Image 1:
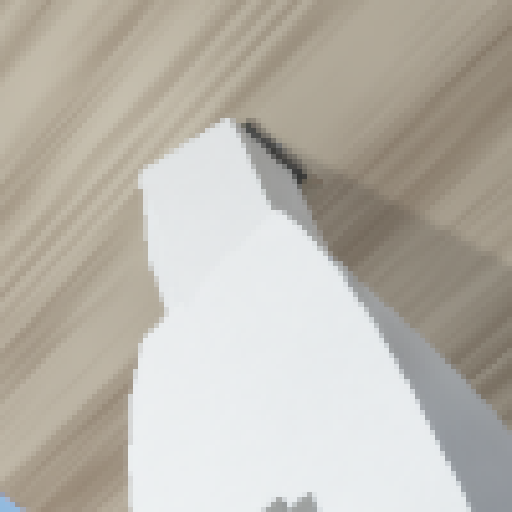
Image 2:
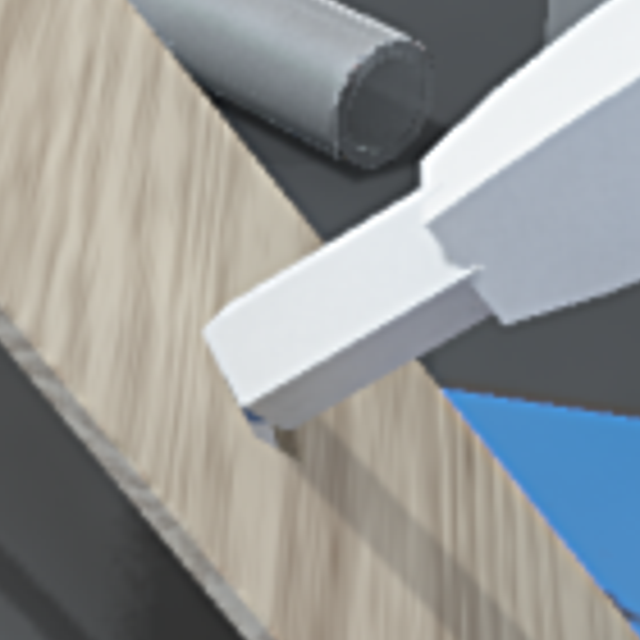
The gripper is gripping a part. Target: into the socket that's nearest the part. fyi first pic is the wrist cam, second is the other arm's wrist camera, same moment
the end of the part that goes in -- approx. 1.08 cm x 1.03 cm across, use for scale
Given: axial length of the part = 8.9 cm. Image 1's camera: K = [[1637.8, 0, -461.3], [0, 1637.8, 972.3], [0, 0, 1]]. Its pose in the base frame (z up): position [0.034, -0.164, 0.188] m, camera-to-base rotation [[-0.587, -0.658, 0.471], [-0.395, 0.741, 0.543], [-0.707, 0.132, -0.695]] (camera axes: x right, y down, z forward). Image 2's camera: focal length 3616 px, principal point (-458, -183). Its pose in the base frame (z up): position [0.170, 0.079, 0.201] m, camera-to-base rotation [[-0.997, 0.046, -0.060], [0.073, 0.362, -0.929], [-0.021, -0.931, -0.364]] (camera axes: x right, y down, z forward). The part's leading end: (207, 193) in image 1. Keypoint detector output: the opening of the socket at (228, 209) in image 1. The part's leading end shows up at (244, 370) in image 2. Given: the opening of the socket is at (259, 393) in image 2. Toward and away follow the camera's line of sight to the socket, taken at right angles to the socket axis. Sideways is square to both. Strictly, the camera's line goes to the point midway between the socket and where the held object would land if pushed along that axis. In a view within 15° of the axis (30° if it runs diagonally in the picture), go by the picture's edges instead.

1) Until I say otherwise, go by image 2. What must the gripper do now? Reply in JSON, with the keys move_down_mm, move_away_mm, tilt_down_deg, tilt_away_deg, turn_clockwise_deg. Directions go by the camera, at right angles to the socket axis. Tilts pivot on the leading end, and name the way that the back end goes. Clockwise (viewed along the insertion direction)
{"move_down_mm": 2.0, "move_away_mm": 1.0, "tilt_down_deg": 0, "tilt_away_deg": 0, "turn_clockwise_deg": 0}
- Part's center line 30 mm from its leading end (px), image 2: (576, 174)
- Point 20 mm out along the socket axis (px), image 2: (478, 266)
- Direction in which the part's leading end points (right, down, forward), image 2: [-0.74, 0.54, 0.40]
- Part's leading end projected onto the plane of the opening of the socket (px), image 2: (242, 371)
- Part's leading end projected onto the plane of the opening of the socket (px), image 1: (207, 192)
